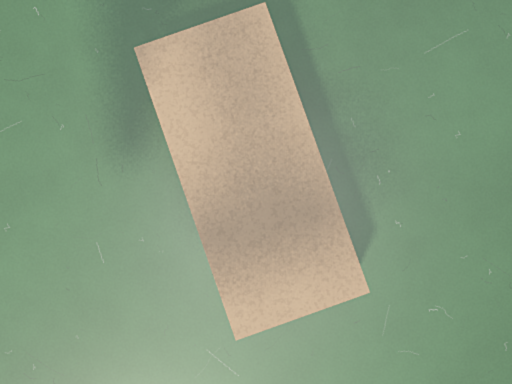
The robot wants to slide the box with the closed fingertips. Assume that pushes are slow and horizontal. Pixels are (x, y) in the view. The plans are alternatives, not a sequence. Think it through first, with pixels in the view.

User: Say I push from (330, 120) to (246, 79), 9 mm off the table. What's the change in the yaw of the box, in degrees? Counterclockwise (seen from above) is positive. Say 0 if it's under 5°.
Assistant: Center of mass: (250, 174)
Looking along the push, its line passes 36 mm right of the center of mass.
Pushing on the right turns it counterclockwise.
Answer: 18

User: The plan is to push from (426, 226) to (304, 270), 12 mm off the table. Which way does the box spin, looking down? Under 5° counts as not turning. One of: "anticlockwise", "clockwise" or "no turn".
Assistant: Center of mass: (250, 174)
Looking along the push, its line passes 43 mm left of the center of mass.
Pushing on the left turns it clockwise.
Answer: clockwise

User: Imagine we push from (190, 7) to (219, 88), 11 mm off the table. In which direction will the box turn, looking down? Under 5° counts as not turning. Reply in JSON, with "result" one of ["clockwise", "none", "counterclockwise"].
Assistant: Center of mass: (250, 174)
The line of the push goes through the center of mass.
That leaves almost no lever to turn it.
Answer: {"result": "none"}
